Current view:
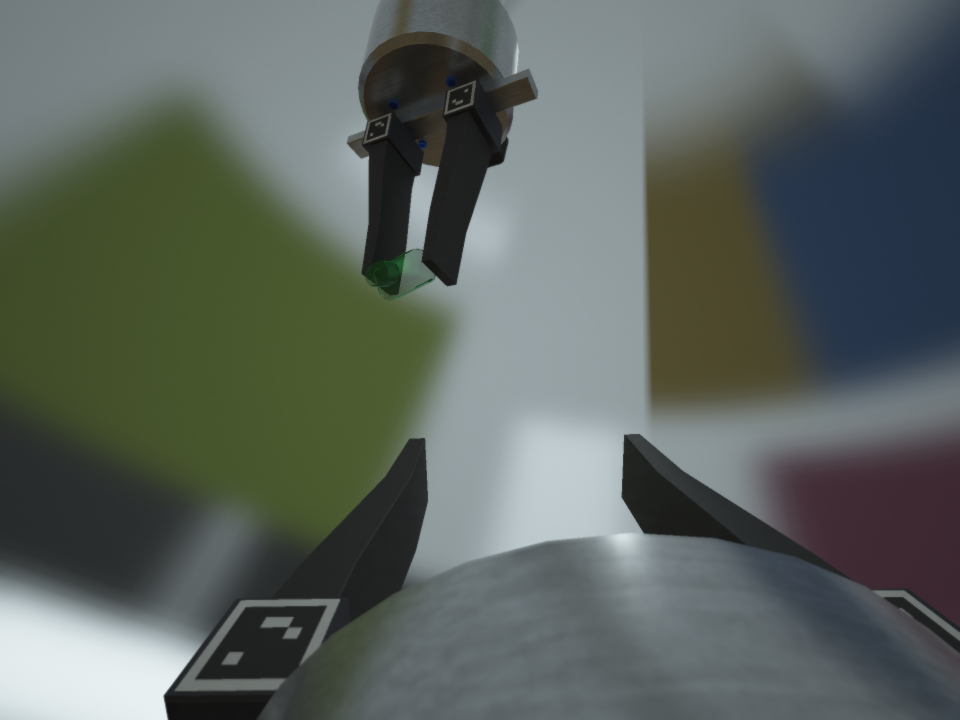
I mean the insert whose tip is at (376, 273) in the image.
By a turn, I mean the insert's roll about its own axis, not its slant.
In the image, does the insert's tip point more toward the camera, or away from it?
Toward
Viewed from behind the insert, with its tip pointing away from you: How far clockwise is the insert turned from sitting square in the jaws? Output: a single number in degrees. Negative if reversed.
14
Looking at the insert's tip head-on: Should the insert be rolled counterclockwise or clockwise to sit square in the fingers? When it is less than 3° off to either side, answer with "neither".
Clockwise
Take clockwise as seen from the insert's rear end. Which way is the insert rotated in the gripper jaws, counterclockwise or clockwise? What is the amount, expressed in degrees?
Clockwise, 14°
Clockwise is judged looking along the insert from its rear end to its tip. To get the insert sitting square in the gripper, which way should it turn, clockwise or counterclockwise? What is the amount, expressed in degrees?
Counterclockwise, 14°
